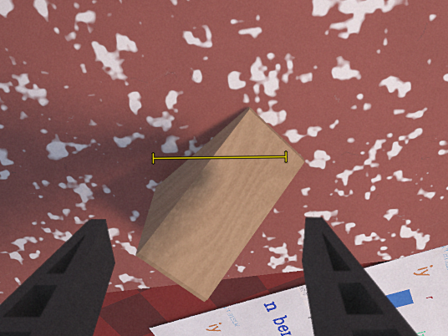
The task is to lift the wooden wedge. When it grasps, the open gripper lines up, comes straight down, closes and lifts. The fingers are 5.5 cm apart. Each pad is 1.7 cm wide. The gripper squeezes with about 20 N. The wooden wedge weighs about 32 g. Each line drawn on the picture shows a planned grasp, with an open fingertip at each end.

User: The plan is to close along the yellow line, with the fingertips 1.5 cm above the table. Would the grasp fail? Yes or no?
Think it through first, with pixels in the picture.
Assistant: Open fingertips: (153, 158) and (286, 156)
Way in: clear.
The fingers overlap it by 1.1 cm from their tips.
They meet a corner or a slope.
That's too steep for friction to hold.
Answer: Yes
